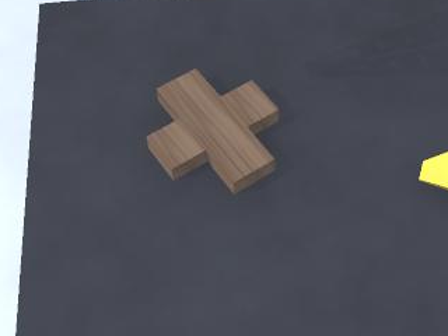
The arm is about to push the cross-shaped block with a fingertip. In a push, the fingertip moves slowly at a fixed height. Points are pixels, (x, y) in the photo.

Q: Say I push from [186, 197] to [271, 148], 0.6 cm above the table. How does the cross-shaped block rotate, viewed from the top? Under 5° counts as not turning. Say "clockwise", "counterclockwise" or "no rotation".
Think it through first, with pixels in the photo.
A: In the photo, it goes mostly right.
The center of mass is at [214, 128].
The push's line passes below the center of mass.
Pushing right, below the center of mass, turns it counterclockwise.
Answer: counterclockwise
